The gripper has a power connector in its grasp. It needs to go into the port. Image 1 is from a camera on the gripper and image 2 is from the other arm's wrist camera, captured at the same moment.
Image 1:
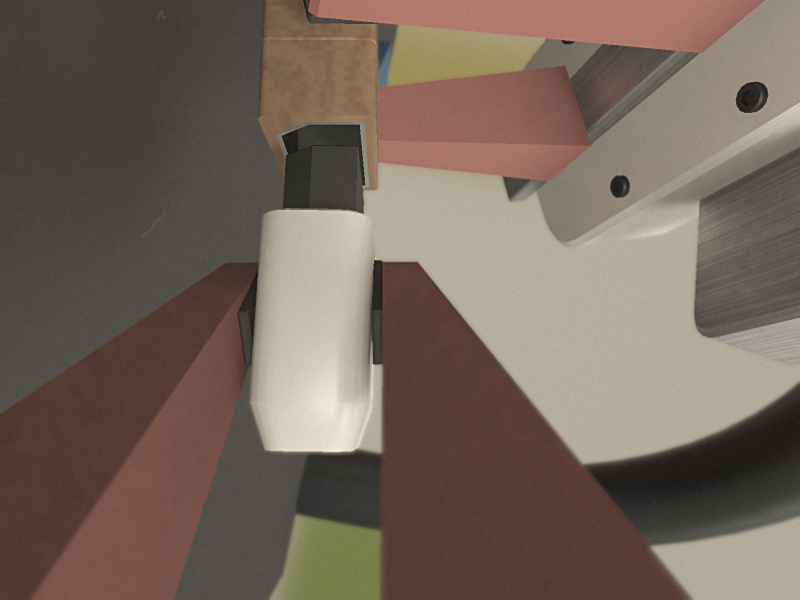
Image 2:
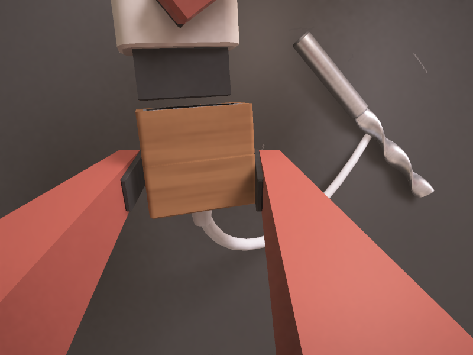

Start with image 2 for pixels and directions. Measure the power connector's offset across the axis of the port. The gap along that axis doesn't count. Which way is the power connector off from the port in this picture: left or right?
left

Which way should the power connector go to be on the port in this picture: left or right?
right

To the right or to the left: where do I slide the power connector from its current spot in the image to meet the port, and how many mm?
To the right, 1.8 mm
